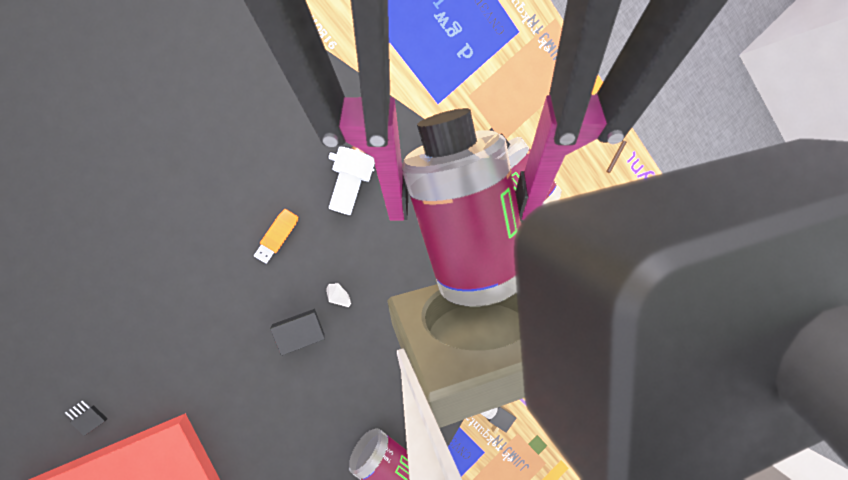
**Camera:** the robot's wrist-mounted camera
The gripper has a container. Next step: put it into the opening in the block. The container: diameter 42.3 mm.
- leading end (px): (483, 280)
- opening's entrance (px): (478, 310)
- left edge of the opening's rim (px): (424, 312)
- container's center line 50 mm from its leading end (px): (459, 181)
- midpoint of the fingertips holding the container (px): (461, 206)
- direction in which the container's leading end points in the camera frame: [0.27, 0.85, 0.46]
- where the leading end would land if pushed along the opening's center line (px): (484, 296)
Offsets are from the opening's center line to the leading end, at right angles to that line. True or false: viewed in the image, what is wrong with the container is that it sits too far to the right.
True
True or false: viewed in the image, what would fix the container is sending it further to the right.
False
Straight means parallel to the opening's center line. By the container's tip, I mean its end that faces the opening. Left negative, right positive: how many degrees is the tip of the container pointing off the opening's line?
8°
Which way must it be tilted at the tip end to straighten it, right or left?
left
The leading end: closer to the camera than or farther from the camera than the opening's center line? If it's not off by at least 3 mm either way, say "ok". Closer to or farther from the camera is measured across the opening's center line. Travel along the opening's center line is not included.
farther
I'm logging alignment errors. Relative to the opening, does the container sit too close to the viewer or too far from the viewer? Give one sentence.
It sits too far from the viewer.
